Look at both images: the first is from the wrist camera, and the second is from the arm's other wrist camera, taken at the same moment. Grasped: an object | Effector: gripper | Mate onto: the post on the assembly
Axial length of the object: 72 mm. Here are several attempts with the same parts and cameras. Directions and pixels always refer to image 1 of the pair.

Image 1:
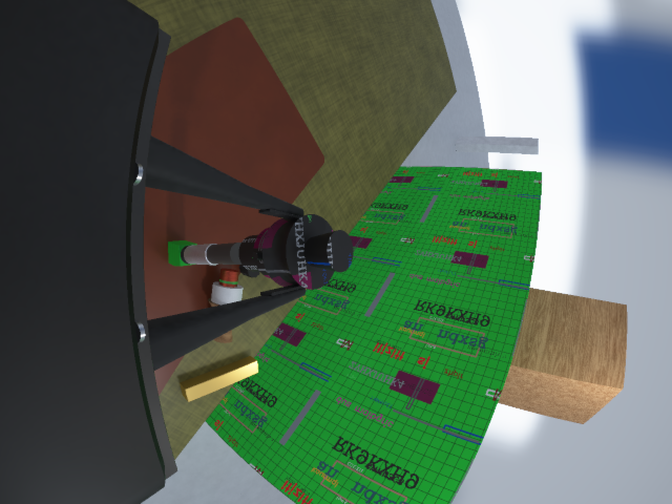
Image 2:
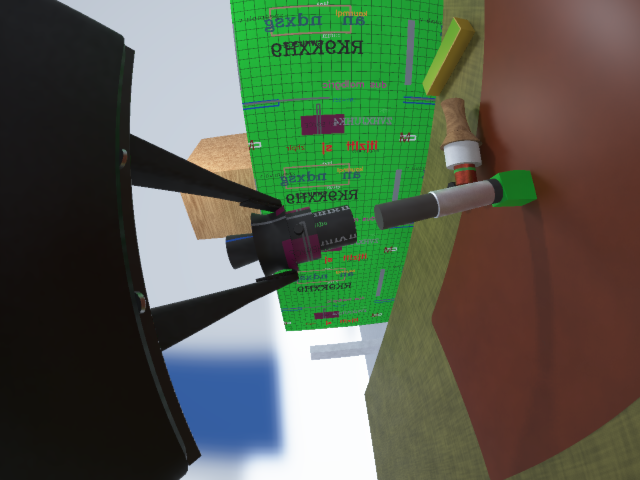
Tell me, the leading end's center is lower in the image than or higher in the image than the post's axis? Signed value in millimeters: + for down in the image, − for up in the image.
0
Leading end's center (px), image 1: [253, 253]
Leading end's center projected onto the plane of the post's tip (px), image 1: [239, 253]

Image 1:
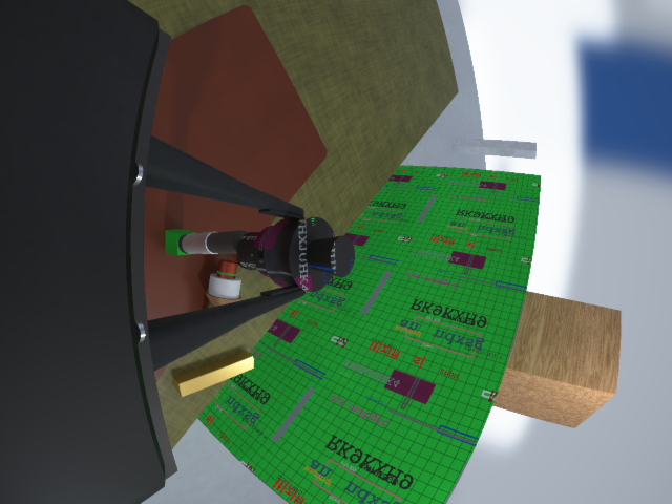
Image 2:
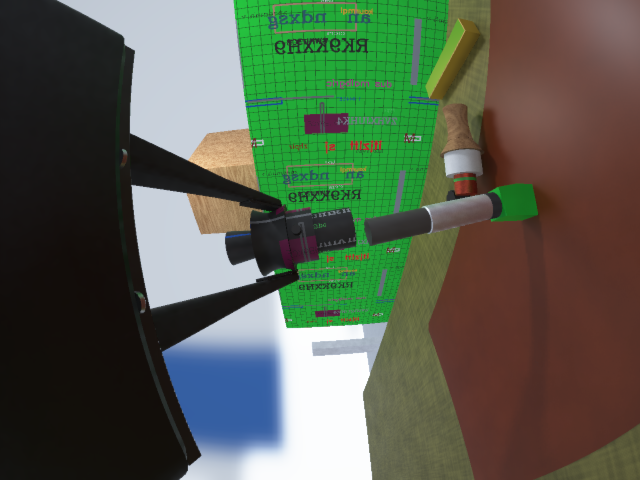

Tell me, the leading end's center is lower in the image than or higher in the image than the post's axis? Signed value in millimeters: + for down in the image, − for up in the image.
5
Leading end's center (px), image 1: [251, 250]
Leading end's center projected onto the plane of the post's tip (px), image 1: [244, 250]

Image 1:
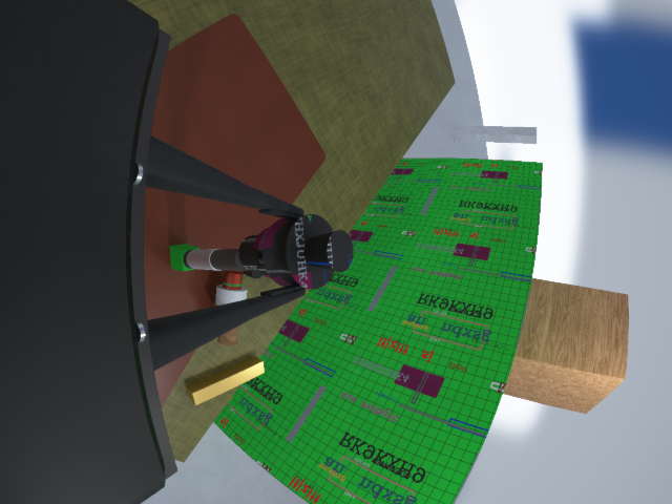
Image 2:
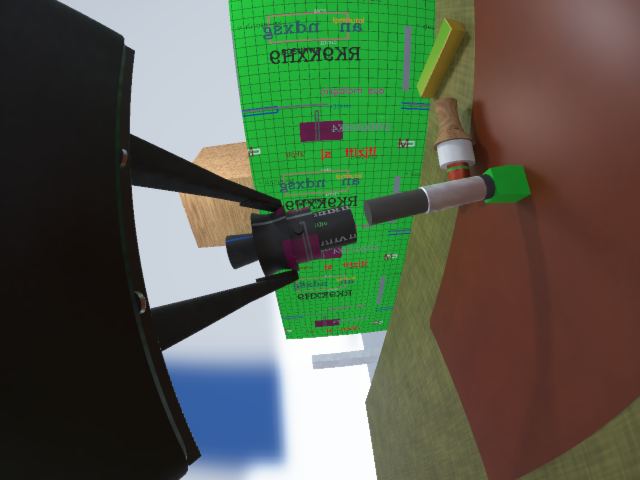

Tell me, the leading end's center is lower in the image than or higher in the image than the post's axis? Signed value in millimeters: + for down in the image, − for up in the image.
-4
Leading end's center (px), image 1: [253, 253]
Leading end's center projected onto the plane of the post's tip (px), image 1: [243, 253]

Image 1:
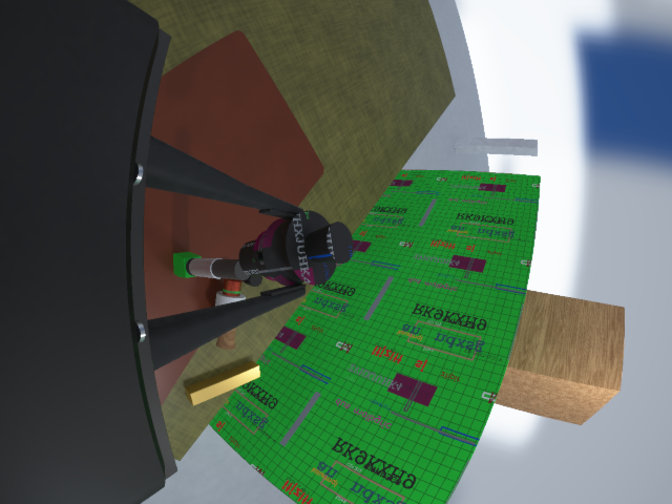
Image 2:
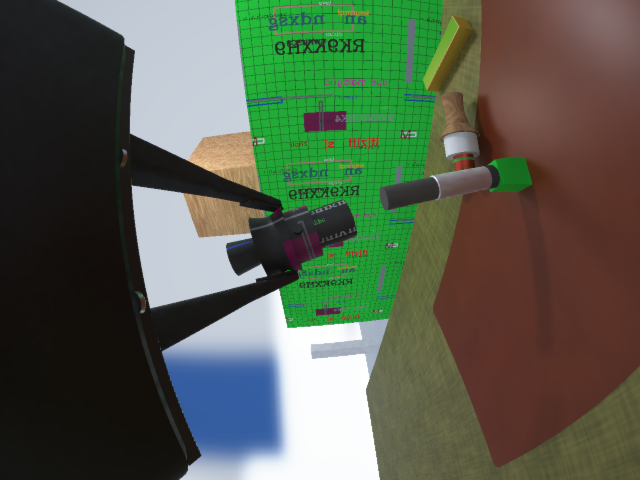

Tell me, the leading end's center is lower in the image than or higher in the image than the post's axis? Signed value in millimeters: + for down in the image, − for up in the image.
-8
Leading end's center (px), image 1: [253, 258]
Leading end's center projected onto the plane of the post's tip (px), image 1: [232, 258]

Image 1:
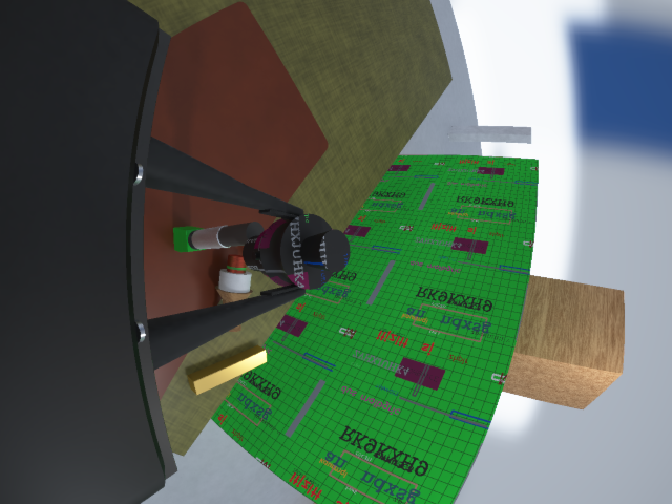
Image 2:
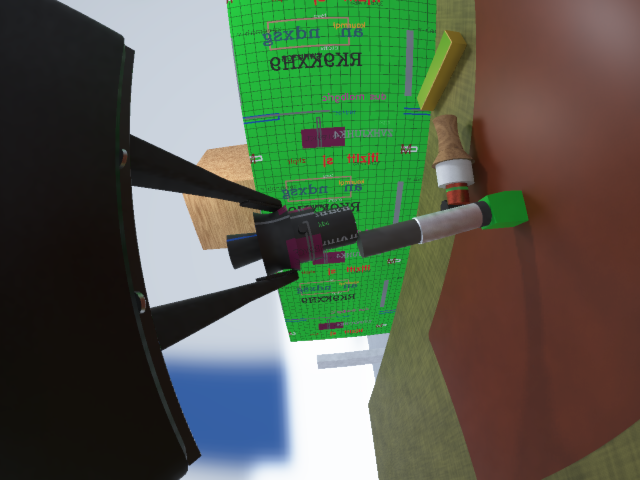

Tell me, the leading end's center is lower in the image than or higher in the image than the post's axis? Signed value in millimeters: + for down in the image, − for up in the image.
13
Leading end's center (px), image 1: [257, 253]
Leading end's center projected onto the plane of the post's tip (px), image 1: [255, 253]

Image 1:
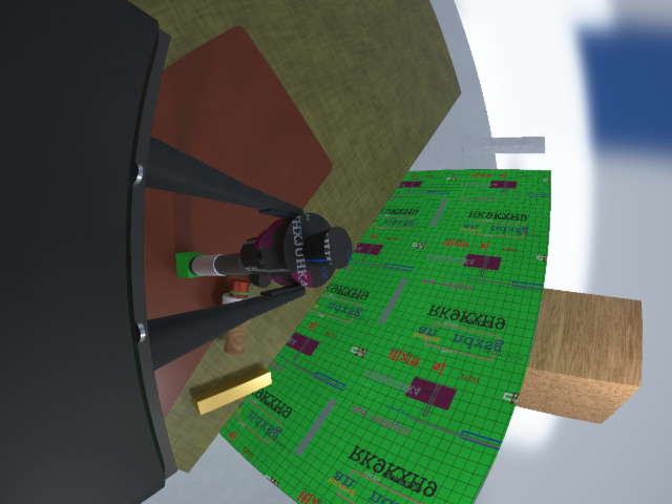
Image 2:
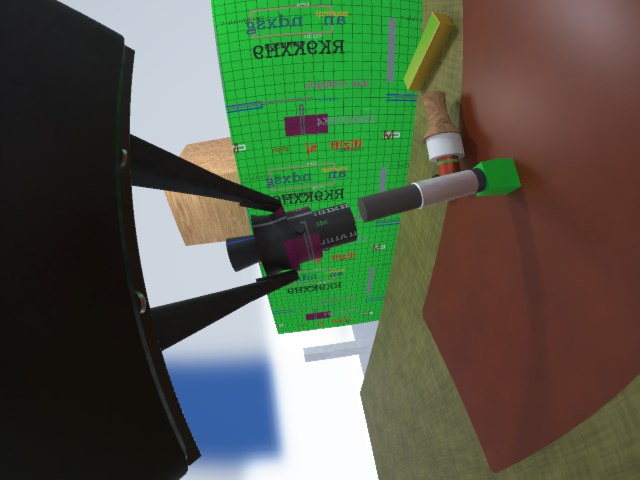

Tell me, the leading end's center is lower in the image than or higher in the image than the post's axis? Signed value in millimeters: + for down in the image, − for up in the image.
-5
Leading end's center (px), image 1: [255, 255]
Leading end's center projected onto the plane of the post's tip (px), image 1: [247, 256]
